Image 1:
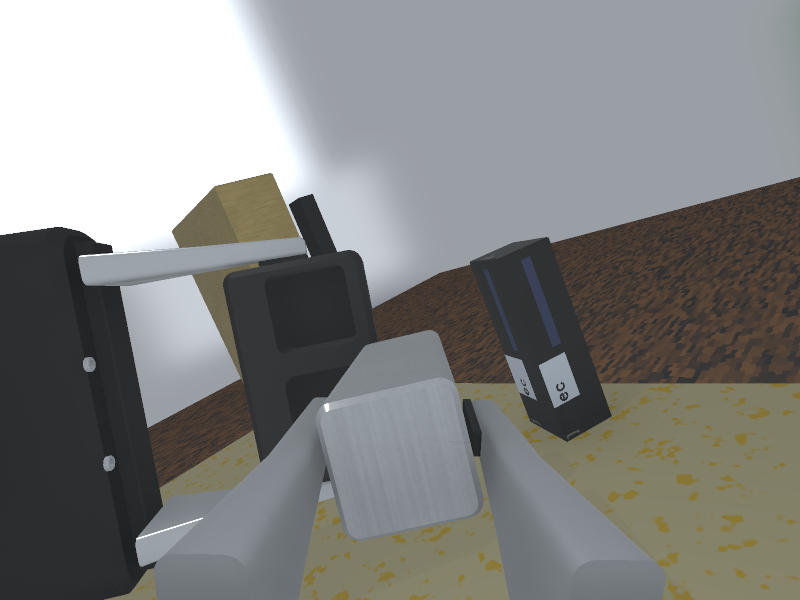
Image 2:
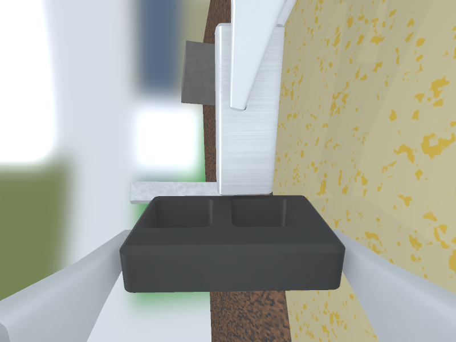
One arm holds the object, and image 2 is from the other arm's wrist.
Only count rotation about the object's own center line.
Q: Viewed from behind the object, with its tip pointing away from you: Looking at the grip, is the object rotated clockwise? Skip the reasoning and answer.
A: No
